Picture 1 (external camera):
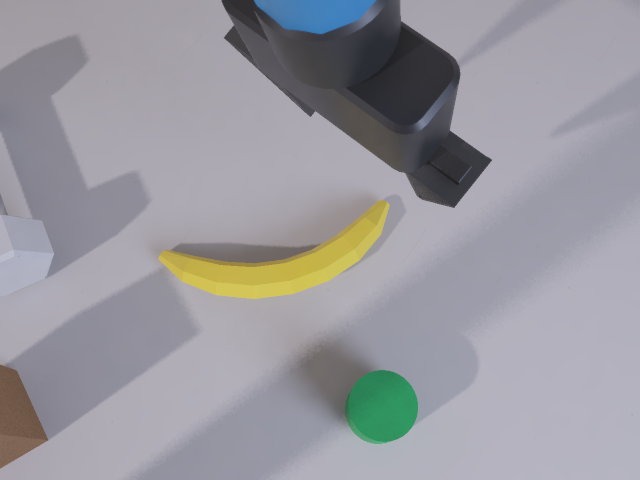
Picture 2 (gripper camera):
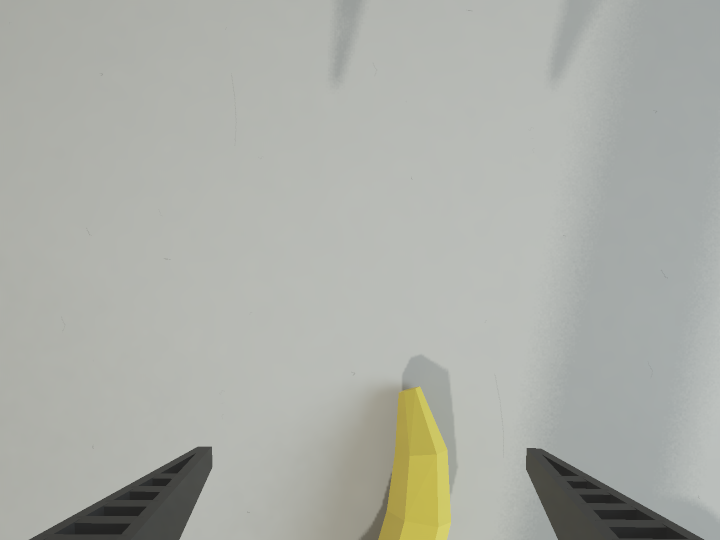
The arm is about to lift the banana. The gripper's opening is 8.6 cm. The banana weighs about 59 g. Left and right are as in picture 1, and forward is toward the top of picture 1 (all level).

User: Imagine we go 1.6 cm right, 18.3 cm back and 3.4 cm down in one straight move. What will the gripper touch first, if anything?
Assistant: Nothing
